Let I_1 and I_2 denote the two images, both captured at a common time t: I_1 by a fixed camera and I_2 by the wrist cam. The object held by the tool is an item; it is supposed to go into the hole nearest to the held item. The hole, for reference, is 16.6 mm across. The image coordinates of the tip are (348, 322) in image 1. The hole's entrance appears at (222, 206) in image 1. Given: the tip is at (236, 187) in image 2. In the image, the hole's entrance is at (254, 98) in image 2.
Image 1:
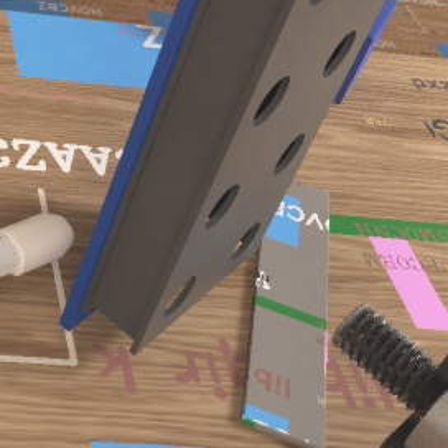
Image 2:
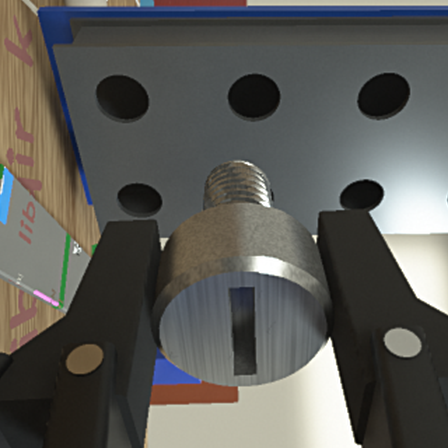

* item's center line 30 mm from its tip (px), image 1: (444, 404)
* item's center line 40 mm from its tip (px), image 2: (242, 308)
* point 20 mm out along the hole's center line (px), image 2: (257, 132)
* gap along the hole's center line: 45.6 mm
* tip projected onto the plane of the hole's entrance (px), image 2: (232, 96)
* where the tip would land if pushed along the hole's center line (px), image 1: (213, 223)
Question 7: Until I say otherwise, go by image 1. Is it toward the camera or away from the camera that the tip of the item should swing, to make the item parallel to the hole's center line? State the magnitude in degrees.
toward, 5 degrees
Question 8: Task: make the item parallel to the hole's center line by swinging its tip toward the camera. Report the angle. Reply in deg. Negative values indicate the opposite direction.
+5
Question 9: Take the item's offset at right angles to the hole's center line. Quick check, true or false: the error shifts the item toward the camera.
False
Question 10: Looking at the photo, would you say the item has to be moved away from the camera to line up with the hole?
No
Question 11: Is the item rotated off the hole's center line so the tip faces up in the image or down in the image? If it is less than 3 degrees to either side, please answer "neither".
up
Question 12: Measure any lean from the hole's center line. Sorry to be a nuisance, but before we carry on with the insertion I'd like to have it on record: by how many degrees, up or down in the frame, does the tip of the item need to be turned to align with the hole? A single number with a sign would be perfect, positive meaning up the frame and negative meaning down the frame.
-5°
